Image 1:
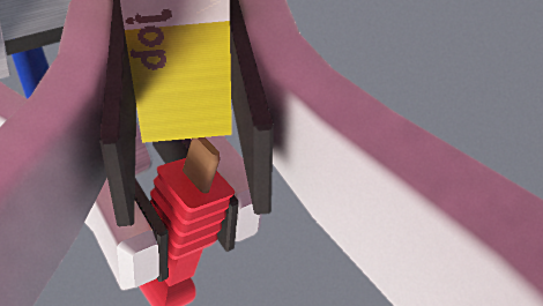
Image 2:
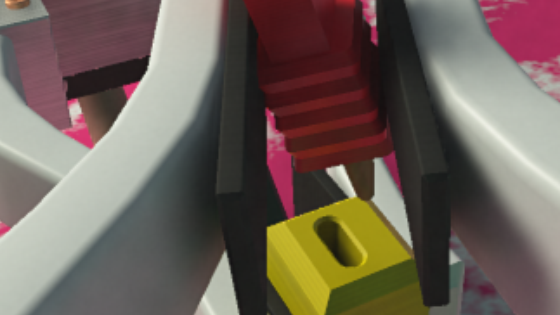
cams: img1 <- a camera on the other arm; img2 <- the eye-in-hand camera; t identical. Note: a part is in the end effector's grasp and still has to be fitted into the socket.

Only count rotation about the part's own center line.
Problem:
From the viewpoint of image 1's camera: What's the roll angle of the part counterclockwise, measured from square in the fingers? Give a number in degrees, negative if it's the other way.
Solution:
7
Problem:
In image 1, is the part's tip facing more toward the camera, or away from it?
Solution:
Toward
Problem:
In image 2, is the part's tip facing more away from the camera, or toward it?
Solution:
Away
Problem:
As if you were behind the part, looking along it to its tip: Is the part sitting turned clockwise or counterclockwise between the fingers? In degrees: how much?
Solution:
7 degrees clockwise
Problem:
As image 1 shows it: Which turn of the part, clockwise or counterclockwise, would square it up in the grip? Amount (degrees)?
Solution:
7 degrees clockwise
